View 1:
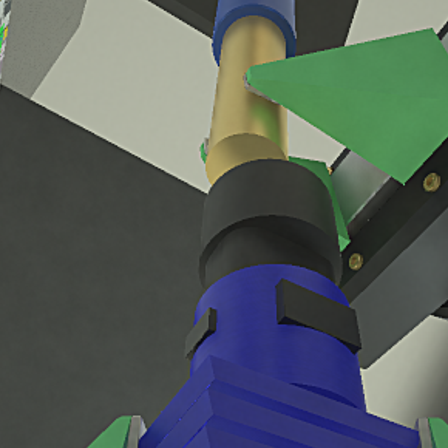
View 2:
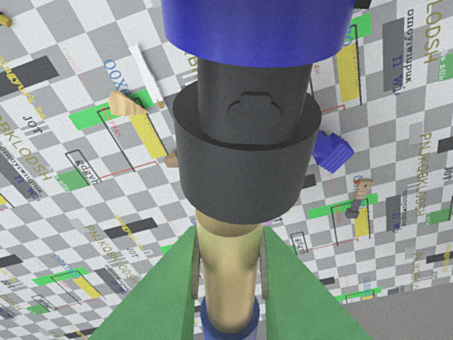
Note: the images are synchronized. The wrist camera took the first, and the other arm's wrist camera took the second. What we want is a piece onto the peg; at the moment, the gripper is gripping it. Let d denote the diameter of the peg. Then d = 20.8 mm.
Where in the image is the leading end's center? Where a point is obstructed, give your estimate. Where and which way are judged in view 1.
(268, 213)
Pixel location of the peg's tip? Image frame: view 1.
(246, 169)
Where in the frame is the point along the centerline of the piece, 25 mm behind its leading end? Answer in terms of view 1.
(271, 288)
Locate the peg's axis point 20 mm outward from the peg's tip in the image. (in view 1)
(244, 219)
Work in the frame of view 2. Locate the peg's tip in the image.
(229, 208)
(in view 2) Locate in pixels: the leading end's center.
(240, 176)
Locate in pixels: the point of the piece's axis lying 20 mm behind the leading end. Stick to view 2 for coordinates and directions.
(246, 106)
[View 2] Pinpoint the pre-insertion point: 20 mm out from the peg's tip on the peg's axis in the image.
(229, 157)
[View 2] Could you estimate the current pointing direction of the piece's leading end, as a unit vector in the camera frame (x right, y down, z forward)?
[-0.04, 0.74, 0.68]
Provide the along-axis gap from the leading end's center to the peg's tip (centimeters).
1.75
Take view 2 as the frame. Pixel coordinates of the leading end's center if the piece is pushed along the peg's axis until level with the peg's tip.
(239, 221)
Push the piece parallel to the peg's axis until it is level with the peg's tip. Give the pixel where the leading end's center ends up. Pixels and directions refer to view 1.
(268, 170)
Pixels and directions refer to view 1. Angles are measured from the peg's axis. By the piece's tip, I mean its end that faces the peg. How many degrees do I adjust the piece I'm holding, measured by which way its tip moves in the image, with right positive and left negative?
1.9°
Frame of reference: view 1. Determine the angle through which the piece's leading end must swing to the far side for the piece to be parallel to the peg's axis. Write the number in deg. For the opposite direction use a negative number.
-1.5
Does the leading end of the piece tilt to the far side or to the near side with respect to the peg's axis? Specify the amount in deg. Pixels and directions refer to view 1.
1.5° to the far side
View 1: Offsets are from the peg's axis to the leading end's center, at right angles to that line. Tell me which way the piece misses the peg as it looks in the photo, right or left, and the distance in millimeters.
Right, 5.5 millimeters
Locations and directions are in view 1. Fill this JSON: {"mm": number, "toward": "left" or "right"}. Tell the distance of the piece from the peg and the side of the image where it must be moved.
{"mm": 5.5, "toward": "left"}
